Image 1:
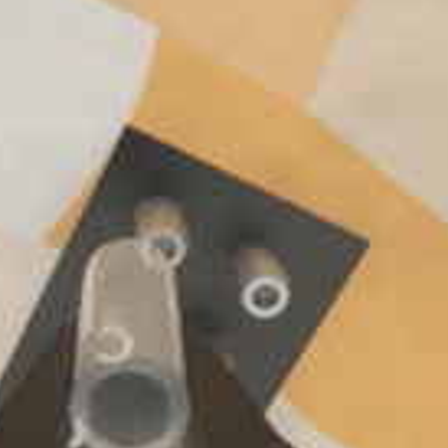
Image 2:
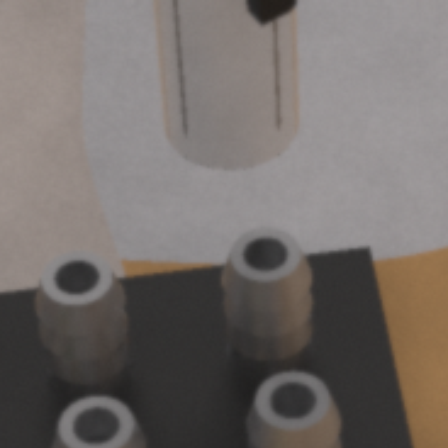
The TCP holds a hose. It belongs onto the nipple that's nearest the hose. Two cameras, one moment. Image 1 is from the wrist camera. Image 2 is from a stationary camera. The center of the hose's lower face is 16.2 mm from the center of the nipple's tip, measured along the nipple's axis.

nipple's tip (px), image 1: (162, 249)
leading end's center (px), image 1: (129, 280)
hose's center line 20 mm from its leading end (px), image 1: (129, 329)
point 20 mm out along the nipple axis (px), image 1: (166, 290)
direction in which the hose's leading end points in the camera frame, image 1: [0.02, -0.34, 0.94]
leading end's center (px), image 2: (231, 122)
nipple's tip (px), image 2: (265, 254)
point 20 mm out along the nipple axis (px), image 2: (259, 131)
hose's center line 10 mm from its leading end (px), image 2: (227, 57)
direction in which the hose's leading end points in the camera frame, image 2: [0.02, 0.57, 0.82]
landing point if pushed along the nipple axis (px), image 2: (237, 220)
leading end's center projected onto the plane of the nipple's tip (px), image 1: (129, 247)
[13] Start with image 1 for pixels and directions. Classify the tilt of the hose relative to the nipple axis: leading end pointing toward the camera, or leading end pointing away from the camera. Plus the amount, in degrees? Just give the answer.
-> 0°
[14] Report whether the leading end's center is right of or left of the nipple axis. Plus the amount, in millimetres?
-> 6 mm left
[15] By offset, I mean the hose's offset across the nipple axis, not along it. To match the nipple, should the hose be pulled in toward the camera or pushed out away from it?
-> Pushed out
